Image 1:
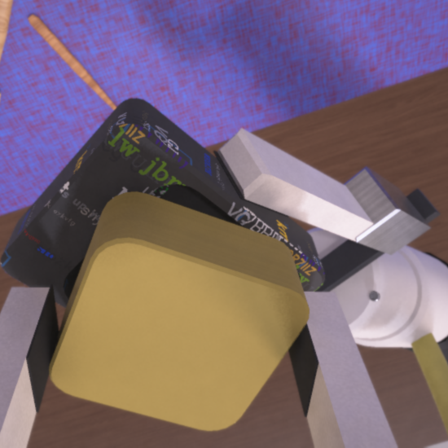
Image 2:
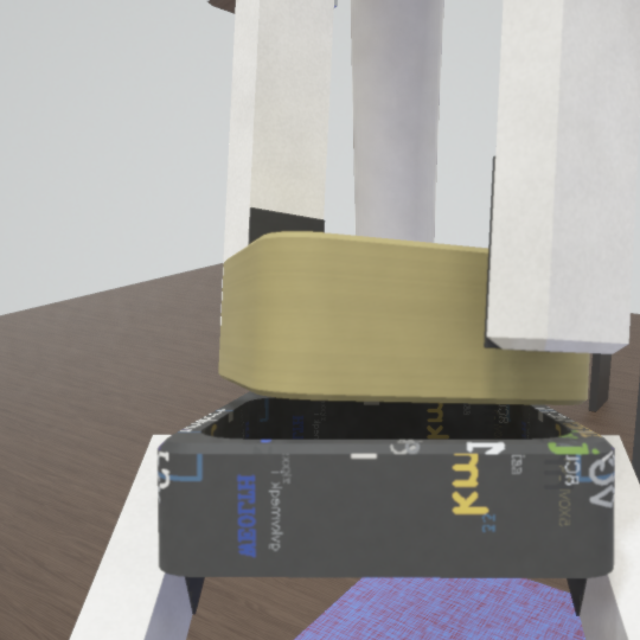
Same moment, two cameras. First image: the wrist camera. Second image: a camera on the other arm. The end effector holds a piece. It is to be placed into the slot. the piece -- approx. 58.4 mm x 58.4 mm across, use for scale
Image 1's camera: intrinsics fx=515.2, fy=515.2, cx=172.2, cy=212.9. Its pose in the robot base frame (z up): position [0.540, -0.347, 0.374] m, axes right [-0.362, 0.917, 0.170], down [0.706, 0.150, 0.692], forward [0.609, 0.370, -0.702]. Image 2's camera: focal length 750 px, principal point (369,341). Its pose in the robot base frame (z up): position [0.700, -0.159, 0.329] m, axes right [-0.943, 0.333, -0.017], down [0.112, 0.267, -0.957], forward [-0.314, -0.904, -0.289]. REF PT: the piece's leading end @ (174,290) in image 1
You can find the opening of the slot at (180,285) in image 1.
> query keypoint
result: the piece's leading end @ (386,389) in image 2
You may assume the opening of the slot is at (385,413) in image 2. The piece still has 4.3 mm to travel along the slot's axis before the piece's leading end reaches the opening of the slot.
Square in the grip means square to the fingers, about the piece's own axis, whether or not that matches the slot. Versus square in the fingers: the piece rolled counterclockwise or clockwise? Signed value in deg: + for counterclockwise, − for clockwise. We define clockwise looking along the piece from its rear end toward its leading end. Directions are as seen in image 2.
-21
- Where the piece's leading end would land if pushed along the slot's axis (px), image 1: (174,280)
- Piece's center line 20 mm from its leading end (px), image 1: (173,336)
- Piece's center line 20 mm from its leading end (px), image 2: (391,284)
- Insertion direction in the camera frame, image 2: [0.00, 1.00, 0.03]
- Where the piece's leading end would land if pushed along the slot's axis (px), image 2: (386,411)
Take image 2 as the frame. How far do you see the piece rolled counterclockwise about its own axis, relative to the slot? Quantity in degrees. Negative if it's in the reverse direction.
20
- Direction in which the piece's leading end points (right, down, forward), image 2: [-0.05, 1.00, 0.00]
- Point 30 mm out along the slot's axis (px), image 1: (180,361)
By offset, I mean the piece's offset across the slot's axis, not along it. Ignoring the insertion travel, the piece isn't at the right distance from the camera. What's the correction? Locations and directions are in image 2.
Bring it closer to the camera.
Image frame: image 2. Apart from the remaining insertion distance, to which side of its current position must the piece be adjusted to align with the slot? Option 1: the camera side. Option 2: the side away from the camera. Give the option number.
1
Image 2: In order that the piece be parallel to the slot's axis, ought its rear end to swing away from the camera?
No
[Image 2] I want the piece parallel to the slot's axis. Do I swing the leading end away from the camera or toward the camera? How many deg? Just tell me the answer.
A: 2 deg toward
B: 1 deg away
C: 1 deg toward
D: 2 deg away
D
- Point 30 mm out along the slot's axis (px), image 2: (384,252)
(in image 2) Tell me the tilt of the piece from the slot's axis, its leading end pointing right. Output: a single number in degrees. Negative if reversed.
-3
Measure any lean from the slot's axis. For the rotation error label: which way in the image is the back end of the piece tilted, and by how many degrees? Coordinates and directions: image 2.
Right, 3°
